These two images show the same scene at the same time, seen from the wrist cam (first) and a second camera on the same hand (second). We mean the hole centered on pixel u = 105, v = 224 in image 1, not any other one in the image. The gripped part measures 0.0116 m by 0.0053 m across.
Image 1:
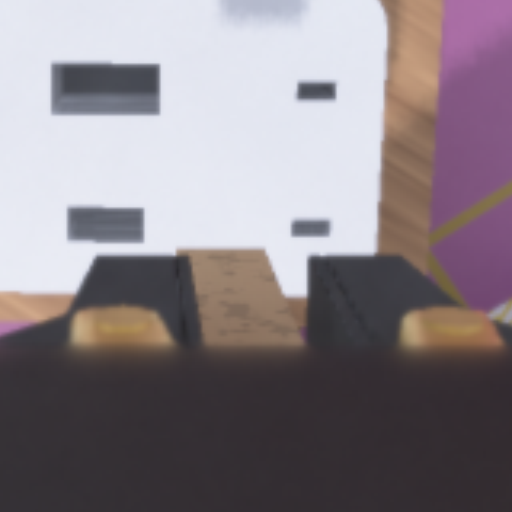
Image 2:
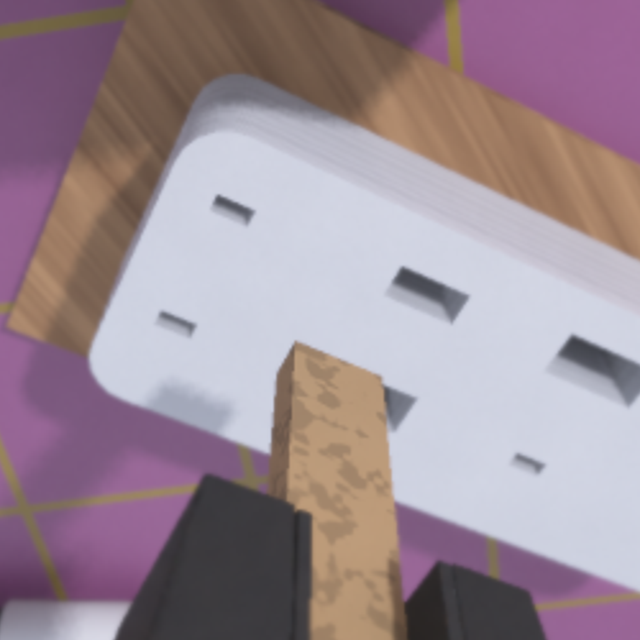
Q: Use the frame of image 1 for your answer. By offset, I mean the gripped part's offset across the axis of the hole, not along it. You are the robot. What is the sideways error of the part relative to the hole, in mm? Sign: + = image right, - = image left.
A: +16.5 mm
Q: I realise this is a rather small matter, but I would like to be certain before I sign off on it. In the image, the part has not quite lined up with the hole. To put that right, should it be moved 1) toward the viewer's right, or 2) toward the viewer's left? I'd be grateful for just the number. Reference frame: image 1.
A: 2
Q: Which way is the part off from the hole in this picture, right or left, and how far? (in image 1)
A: Right, 16.5 mm
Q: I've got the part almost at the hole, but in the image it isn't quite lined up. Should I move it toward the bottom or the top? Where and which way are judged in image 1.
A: bottom
